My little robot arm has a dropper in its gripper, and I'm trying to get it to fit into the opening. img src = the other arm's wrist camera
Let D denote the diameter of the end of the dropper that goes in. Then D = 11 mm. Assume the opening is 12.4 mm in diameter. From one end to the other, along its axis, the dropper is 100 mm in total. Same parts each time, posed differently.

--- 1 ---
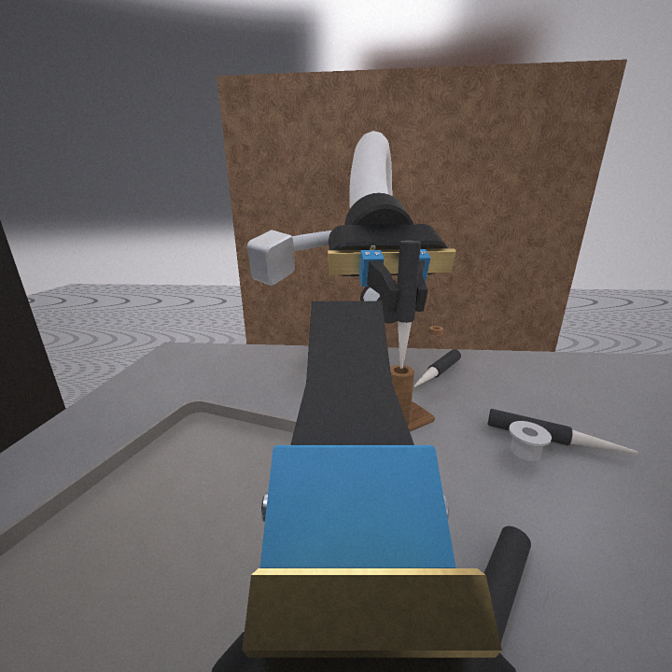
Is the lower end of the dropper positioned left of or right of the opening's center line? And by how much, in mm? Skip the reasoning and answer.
0.0 mm

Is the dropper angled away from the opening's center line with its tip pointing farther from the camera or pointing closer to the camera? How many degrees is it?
0°

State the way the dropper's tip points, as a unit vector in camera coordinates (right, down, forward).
[0.01, 0.93, 0.36]

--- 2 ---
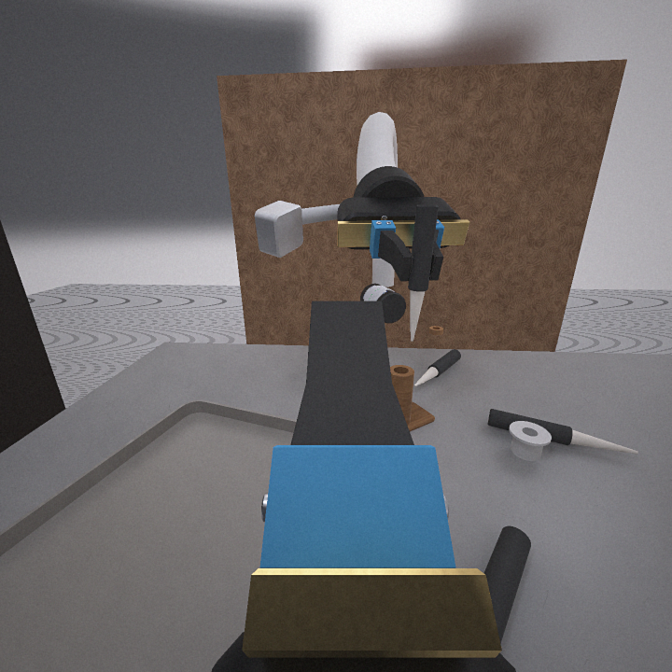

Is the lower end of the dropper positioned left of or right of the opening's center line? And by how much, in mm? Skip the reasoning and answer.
right, 6.6 mm

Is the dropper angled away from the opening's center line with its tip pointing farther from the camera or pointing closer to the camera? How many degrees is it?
0°

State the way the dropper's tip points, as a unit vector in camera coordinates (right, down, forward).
[-0.03, 0.93, 0.36]

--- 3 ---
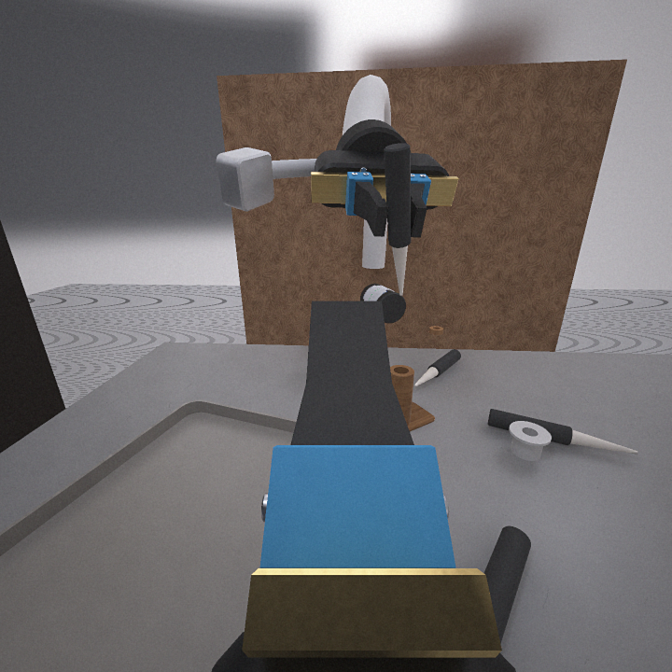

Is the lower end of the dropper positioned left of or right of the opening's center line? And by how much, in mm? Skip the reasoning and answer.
left, 3.9 mm

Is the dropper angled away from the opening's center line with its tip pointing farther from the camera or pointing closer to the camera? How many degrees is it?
farther, 20°

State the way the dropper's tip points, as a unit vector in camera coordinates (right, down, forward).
[0.15, 0.76, 0.64]

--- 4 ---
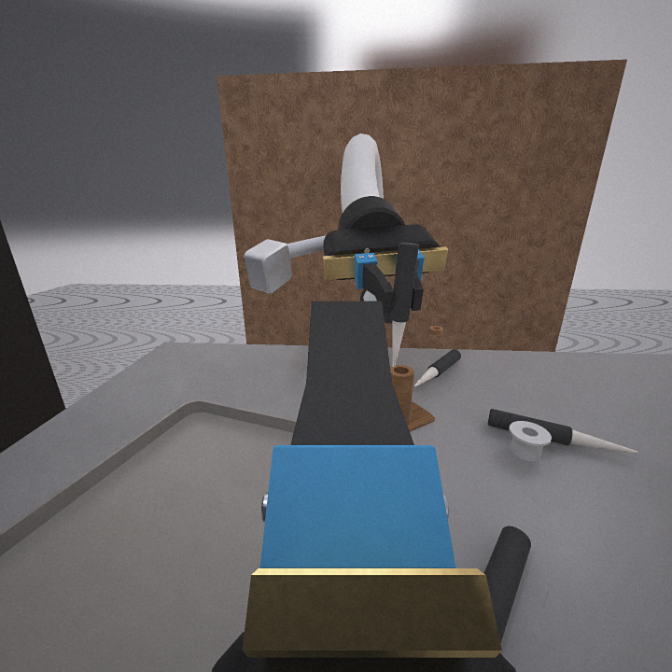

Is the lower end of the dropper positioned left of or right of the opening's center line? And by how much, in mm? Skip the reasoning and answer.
left, 6.4 mm

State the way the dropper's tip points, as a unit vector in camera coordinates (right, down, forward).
[-0.05, 0.93, 0.36]
